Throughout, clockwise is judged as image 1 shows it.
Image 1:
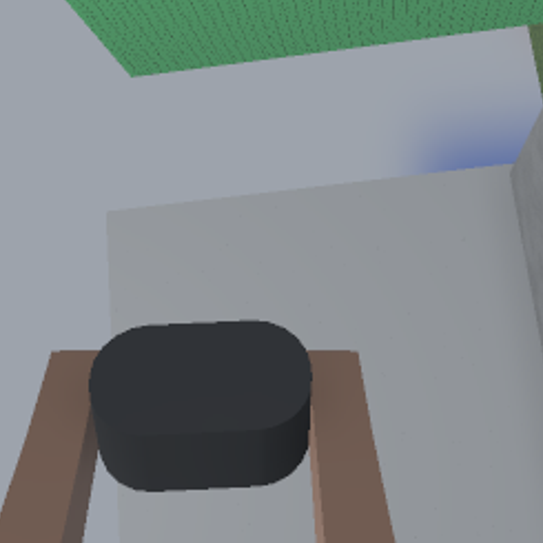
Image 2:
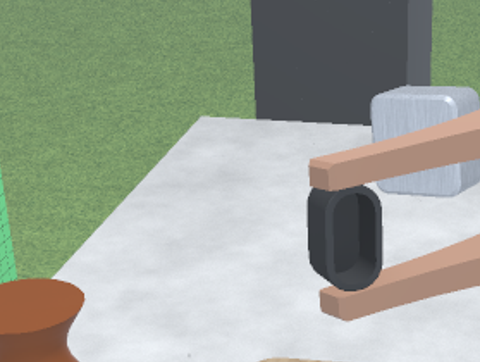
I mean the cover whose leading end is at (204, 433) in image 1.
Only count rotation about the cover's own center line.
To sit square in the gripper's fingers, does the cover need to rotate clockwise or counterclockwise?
clockwise

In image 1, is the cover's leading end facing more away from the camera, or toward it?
away

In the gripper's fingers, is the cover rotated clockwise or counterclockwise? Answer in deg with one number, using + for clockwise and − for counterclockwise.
-3
